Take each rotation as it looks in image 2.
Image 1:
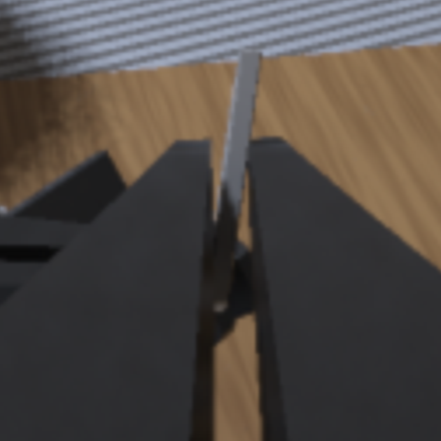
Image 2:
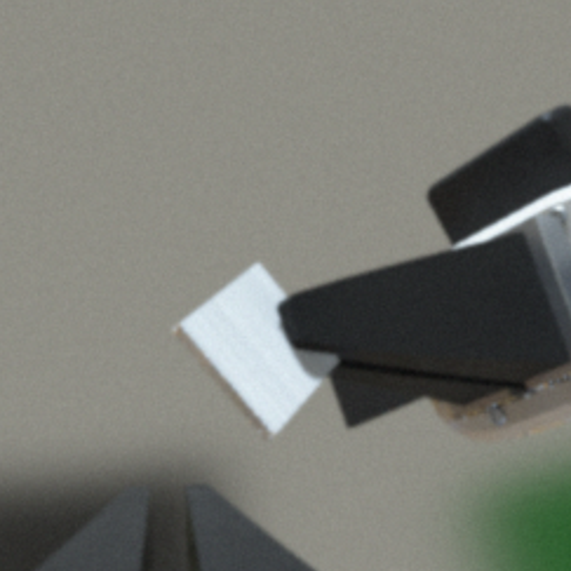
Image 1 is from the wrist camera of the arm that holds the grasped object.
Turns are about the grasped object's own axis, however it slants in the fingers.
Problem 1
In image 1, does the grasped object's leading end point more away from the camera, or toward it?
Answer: away
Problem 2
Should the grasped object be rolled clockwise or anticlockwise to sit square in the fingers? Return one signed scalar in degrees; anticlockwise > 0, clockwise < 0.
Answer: -9.4
